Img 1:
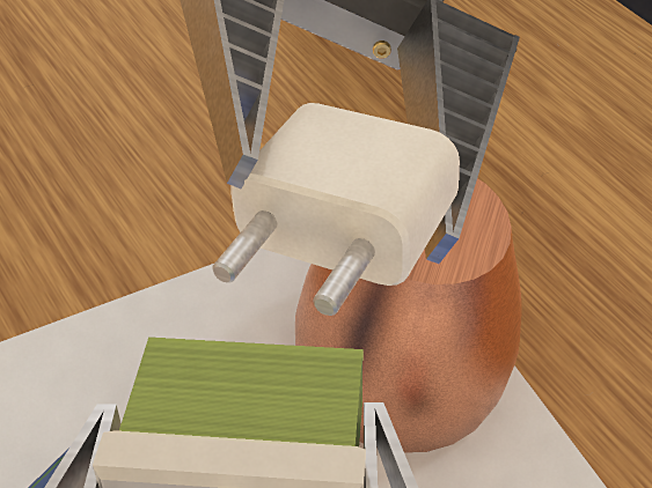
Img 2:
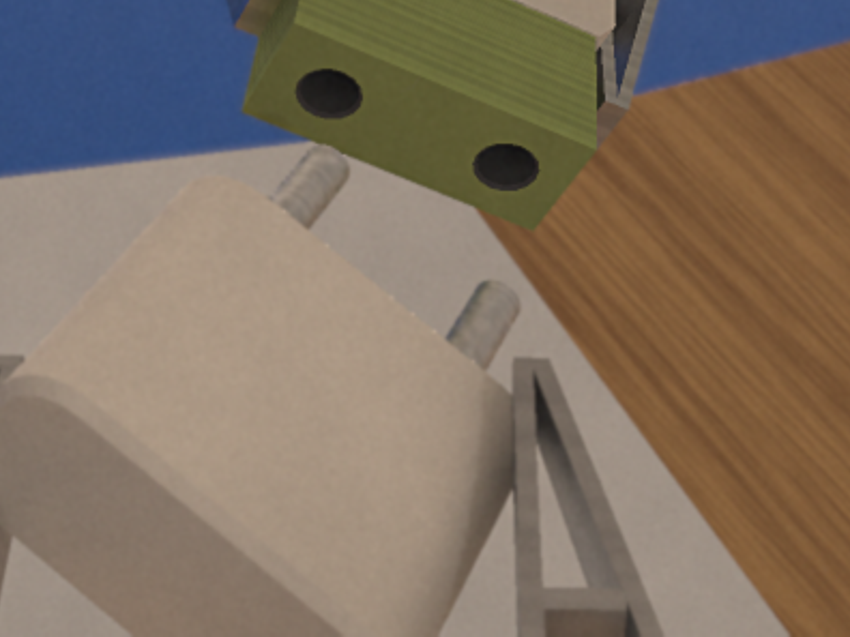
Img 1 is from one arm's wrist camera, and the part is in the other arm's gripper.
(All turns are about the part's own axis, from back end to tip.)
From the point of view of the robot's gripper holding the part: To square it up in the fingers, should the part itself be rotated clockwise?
No
